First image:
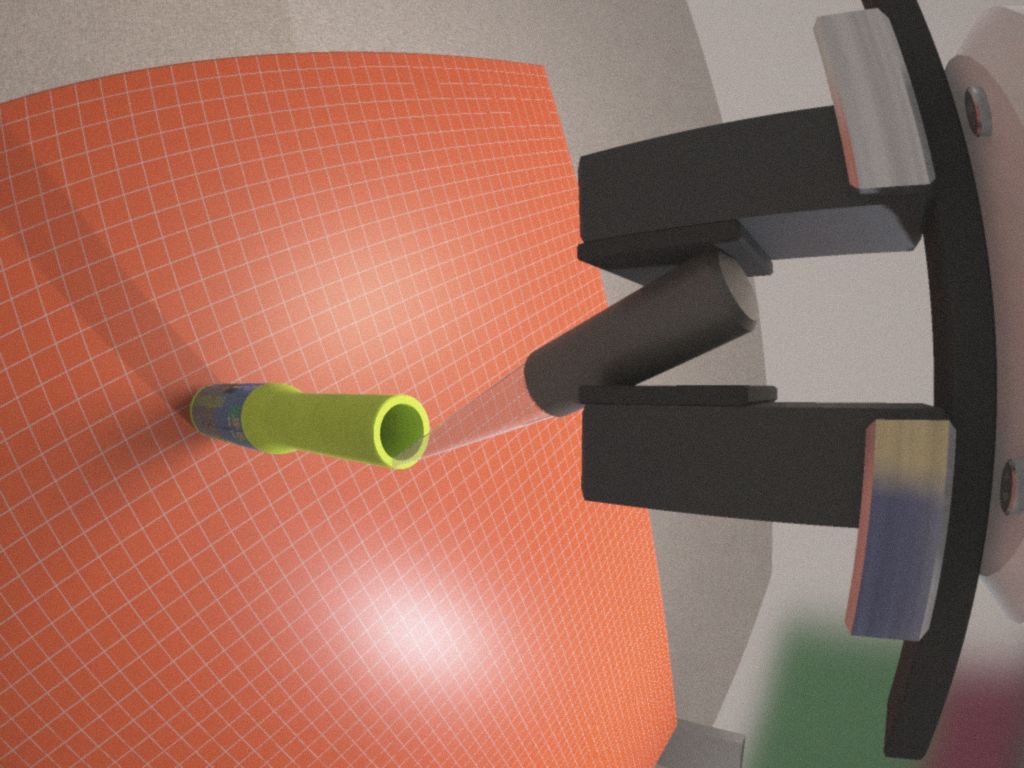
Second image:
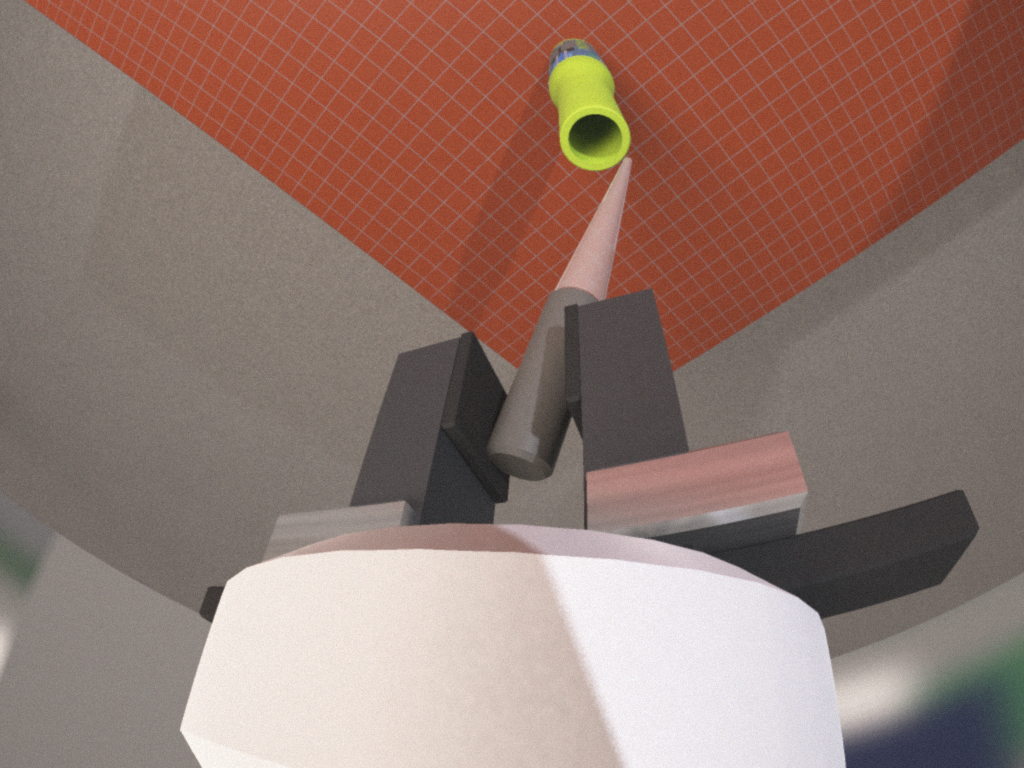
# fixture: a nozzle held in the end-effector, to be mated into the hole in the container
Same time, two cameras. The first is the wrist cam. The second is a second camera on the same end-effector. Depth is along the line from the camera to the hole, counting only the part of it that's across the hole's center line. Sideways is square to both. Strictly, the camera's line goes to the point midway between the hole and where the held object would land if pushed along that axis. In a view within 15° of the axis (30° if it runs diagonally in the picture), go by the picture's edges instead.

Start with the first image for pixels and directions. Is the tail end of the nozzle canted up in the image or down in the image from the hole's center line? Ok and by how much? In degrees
Up, 18.3°
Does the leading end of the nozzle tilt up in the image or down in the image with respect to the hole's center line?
Down
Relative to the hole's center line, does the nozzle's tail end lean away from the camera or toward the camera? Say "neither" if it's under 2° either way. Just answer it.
Toward
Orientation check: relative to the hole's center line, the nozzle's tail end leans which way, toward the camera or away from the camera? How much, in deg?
Toward, 12.4°
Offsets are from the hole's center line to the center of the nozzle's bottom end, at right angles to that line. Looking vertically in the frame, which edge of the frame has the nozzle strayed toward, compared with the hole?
The bottom edge
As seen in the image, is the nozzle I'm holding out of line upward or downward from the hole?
downward
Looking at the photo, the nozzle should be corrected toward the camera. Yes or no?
No
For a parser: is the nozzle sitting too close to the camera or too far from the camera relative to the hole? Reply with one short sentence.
It is too close to the camera.
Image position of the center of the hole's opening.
x=402, y=432
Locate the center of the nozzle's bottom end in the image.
x=395, y=462
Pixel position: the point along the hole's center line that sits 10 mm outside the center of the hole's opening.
x=429, y=434
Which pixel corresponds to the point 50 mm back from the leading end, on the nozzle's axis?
x=535, y=391
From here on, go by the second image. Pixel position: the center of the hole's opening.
x=595, y=139
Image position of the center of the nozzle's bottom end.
x=628, y=160
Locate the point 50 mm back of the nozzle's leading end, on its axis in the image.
x=580, y=294
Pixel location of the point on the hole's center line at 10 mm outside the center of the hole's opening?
x=598, y=150
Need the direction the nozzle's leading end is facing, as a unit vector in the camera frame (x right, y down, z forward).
[0.34, -0.82, 0.47]
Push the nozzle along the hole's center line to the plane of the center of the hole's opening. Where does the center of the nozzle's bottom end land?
x=625, y=154
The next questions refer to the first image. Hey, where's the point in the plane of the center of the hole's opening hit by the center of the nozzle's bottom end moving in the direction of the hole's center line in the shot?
x=382, y=460
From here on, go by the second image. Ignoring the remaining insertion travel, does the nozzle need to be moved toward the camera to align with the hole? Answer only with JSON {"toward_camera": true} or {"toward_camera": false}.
{"toward_camera": true}
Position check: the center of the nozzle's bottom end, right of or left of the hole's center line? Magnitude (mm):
Right, 7 mm
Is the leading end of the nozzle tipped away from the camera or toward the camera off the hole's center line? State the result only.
Toward
